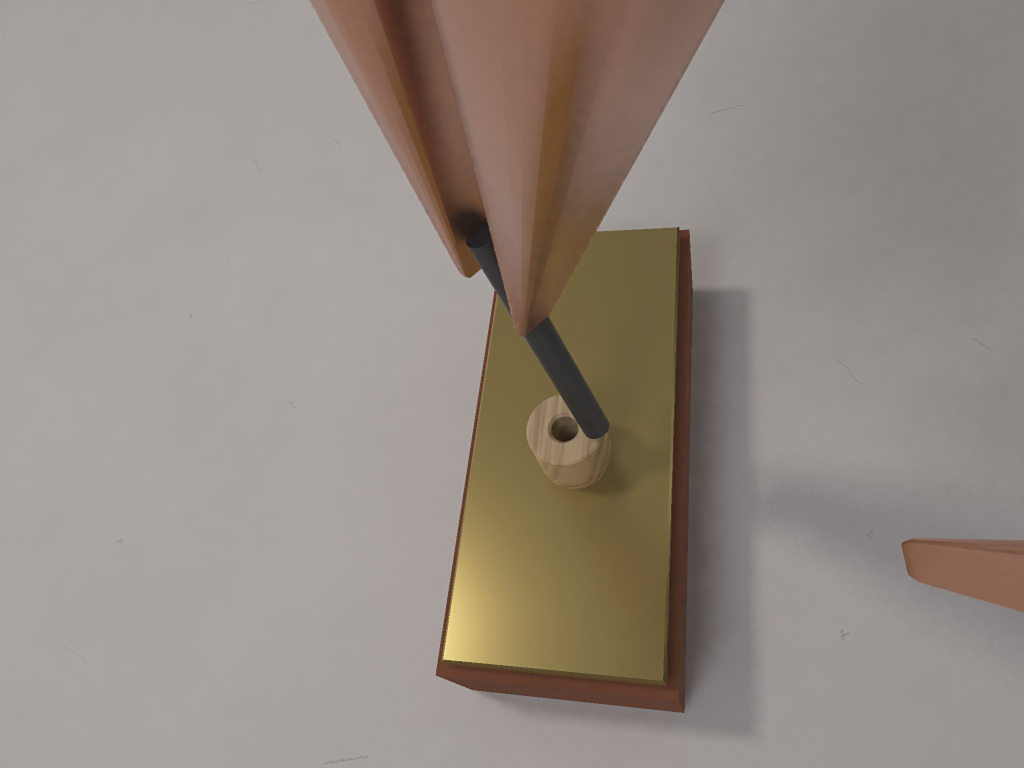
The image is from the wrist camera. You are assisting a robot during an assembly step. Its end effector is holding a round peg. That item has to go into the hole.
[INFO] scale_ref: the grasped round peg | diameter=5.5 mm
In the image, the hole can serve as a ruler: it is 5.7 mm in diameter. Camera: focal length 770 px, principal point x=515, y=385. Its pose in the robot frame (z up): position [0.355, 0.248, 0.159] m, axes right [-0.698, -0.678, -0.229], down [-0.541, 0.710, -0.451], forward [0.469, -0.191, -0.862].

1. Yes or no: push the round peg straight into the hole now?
No. Swing the round peg's top 7° to the right and 15° toward the viewer, pivoting on its leading end. Shift the round peg 6.1 mm to the left and 3.0 mm away from the viewer. Then guide it straight in.
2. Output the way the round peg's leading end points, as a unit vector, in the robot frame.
[-0.28, 0.01, -0.96]
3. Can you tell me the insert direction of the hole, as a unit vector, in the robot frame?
[0.00, 0.00, -1.00]
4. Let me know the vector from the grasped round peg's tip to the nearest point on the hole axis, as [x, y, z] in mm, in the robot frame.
[5.5, 3.9, 0.0]
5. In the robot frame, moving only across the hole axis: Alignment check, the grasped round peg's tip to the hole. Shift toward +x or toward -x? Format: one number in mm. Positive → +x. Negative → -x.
5.5
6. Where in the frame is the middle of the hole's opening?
x=564, y=427
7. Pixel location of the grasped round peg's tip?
x=596, y=427
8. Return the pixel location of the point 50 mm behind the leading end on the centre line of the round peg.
x=490, y=249
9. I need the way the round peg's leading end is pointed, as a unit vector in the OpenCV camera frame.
[0.41, 0.59, 0.69]
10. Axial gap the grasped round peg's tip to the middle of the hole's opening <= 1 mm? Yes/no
yes
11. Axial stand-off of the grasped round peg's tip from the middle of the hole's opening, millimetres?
0.9 mm
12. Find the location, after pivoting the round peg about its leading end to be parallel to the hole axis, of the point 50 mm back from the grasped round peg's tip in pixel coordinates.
x=548, y=288
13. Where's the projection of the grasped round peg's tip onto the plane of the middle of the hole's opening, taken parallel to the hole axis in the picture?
x=597, y=429
